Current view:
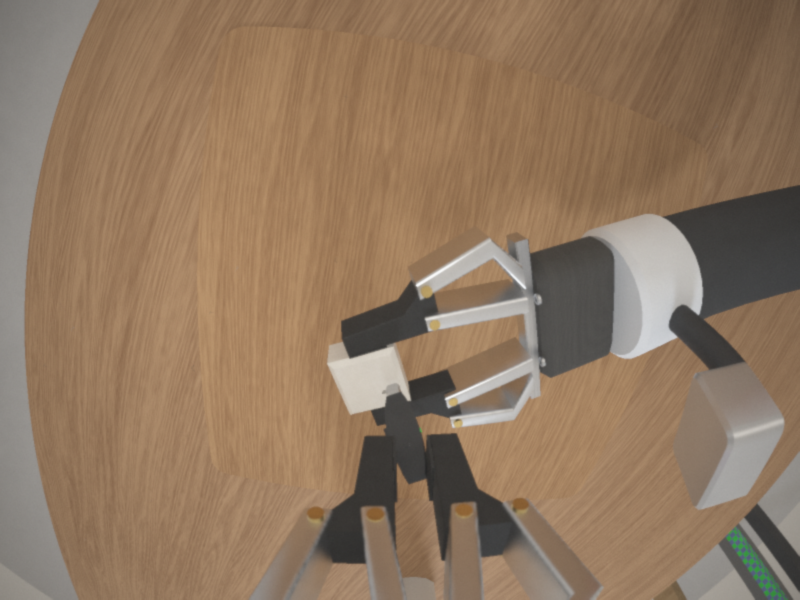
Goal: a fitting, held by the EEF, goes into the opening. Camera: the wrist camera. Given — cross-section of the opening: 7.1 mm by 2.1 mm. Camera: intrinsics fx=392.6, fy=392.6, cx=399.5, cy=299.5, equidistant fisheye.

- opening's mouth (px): (389, 390)
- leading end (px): (391, 385)
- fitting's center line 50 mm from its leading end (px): (415, 473)
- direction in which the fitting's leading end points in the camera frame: [-0.17, -0.41, 0.90]
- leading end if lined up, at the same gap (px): (389, 392)
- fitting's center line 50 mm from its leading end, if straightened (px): (402, 478)
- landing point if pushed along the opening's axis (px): (391, 383)
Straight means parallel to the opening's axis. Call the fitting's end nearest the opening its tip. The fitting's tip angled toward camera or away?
away
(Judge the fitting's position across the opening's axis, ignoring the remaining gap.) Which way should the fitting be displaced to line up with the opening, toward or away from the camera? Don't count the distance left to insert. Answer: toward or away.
away
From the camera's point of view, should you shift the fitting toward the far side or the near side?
The far side
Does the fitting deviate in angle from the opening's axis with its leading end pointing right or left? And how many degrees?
left, 5°
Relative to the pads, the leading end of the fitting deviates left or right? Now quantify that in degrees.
left, 8°
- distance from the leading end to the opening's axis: 4 mm
